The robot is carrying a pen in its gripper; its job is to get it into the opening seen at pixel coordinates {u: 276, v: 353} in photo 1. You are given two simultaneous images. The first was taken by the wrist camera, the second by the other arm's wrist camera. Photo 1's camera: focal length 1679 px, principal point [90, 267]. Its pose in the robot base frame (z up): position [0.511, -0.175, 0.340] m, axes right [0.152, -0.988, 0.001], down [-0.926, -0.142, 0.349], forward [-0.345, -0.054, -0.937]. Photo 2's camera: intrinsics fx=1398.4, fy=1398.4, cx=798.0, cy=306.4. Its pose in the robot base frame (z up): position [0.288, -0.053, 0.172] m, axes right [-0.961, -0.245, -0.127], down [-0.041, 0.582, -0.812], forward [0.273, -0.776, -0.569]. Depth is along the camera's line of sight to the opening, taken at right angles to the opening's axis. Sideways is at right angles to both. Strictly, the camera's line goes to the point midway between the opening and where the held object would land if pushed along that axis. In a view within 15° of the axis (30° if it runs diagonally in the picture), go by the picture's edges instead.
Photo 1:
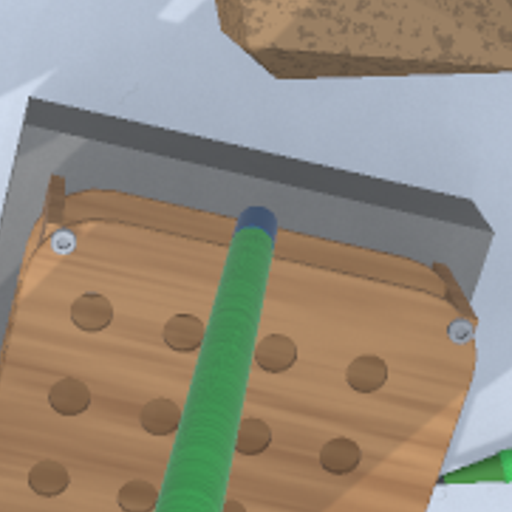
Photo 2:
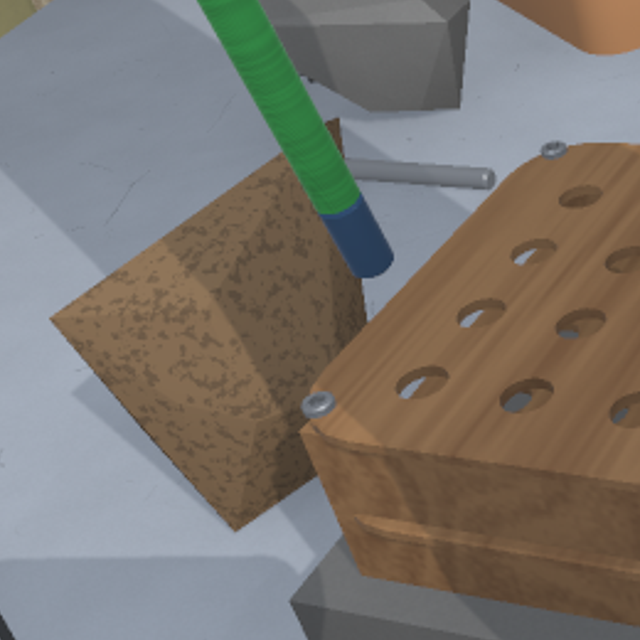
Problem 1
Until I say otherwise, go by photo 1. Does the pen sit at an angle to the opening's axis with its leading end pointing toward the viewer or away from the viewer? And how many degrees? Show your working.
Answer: Leading end at [257, 224]
50 mm back along its center line: [236, 313]
If it were straight, that would be at [288, 331]
The difference has a component of 29.4 px toward the viewer
At about 6.09 px/mm, that's 29.4 / 6.09 = 4.8 mm
Its rear end leans asin(4.8 / 50) = 6° that way, so its leading end points away from the viewer
So: 6 degrees away
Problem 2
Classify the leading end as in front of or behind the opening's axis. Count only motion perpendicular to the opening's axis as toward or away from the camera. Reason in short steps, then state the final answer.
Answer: Photo 1: leading end at [257, 224], opening at [276, 353]
Photo 2: leading end at [375, 267], opening at [533, 251]
Let g be the gap along the axis, d the offset away from photo 1's camera, and s the offset to the right in photo 1
s ≈ 2.9 mm
In photo 1 it looks -23.2 mm out along the axis: 0.41 g + 0.91 d - 0.01 s = -23.2
In photo 2 it looks 4.2 mm out along the axis: 0.86 g - 0.05 d + 0.5 s = 4.2
Solving: g = 1.7 mm, d = -26.2 mm
So: In front
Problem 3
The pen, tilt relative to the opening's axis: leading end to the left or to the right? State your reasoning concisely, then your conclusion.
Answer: Leading end at [257, 224]
50 mm back along its center line: [236, 313]
If it were straight, that would be at [288, 331]
The difference has a component of 45.6 px to the left
At about 6.63 px/mm, that's 45.6 / 6.63 = 6.9 mm
Its rear end leans asin(6.9 / 50) = 8° that way, so its leading end points to the right
So: Right
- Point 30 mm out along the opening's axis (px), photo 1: [294, 424]
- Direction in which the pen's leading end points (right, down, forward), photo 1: [0.16, -0.29, 0.94]
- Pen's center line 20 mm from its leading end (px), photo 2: [323, 174]
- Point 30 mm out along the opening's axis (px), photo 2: [487, 88]
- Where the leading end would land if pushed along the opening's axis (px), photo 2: [377, 274]
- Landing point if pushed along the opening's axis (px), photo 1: [256, 221]
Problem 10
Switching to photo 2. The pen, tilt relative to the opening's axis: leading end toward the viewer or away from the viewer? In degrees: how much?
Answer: 7 degrees away
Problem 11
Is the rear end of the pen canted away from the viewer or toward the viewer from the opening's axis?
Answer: Toward
